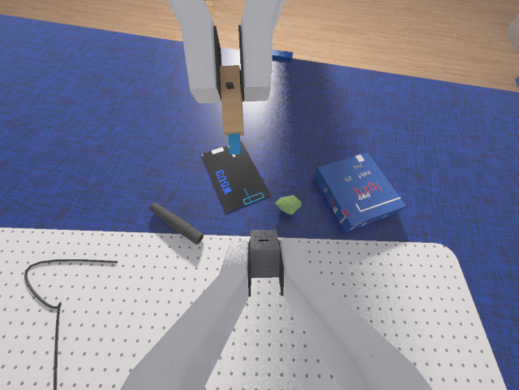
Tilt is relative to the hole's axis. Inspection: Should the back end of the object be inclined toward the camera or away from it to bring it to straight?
The back end should be inclined 19.6° toward the camera.
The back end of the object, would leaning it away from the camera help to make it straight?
No
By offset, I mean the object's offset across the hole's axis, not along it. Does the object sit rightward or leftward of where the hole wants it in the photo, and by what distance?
Leftward, 11.0 mm
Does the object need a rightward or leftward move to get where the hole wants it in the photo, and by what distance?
Rightward, 11.0 mm
